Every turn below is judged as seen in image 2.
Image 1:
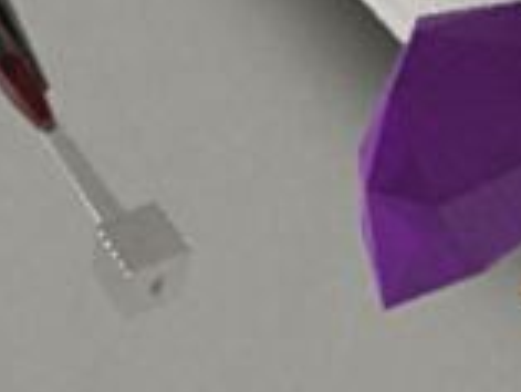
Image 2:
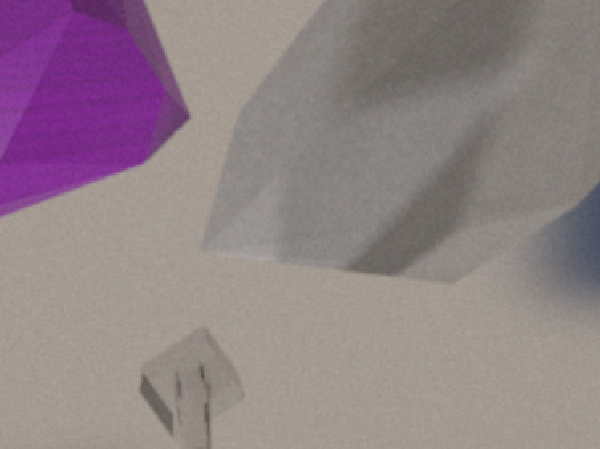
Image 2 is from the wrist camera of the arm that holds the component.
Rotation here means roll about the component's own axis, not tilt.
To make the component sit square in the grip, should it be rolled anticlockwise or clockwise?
clockwise

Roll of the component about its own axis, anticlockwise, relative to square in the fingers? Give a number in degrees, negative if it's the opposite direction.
+31
